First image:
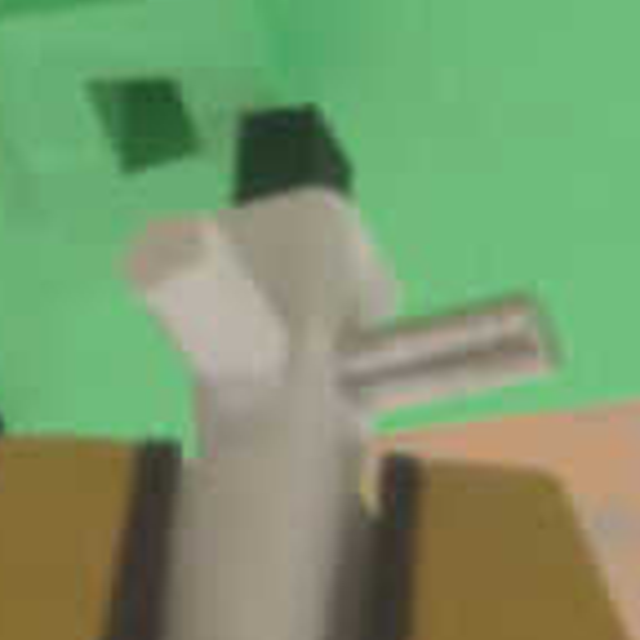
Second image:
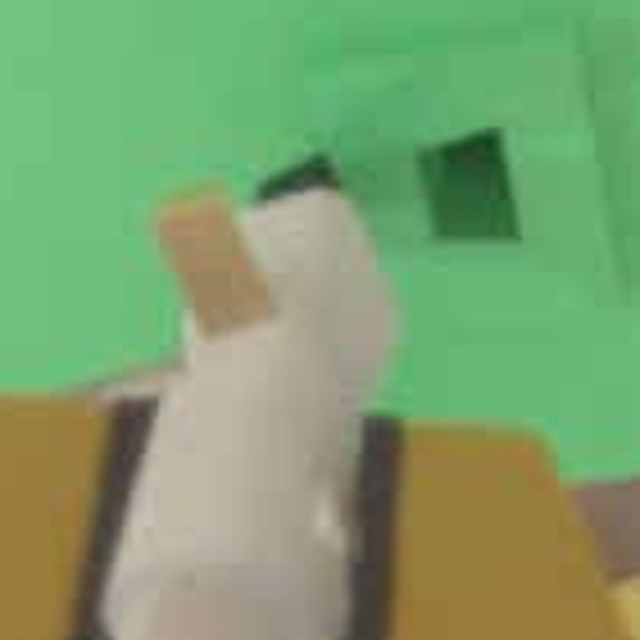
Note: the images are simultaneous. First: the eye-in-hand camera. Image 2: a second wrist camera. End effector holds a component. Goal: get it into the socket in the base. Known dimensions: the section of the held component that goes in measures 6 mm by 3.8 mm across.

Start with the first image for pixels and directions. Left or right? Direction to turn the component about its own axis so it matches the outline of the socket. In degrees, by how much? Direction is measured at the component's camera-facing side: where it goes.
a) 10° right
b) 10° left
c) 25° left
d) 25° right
a

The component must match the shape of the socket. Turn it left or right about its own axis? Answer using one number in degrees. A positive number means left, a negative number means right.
-10

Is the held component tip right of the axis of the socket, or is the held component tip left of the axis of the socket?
Right

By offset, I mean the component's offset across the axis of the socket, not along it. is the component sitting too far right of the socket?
yes

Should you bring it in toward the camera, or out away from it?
Out away from it

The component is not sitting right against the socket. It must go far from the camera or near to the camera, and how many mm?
Far from the camera, by 1.4 mm.
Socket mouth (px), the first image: (146, 122)
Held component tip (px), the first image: (299, 141)
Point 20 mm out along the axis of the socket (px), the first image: (109, 435)
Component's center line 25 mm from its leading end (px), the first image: (271, 559)
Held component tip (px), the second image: (311, 208)
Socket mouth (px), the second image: (467, 191)
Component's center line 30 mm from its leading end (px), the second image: (238, 554)
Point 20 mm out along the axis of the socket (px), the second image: (444, 406)
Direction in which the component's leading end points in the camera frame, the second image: [0.03, -0.45, 0.89]
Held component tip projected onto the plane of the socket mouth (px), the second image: (315, 192)
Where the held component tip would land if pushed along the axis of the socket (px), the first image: (301, 117)
